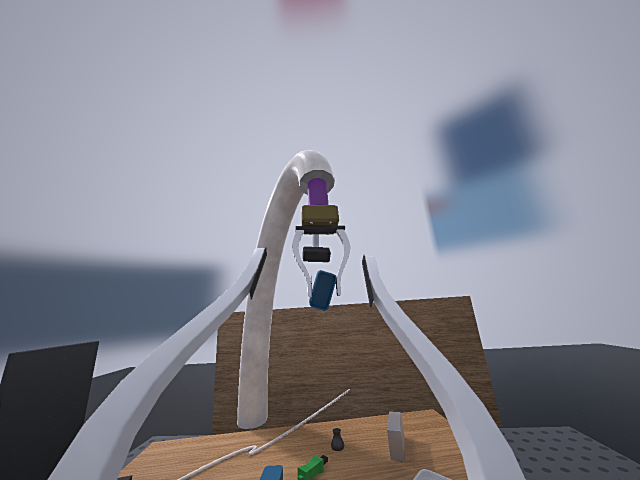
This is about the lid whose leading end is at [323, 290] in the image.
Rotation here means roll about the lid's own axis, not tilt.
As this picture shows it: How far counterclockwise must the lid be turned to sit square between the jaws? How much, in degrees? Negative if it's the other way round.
17
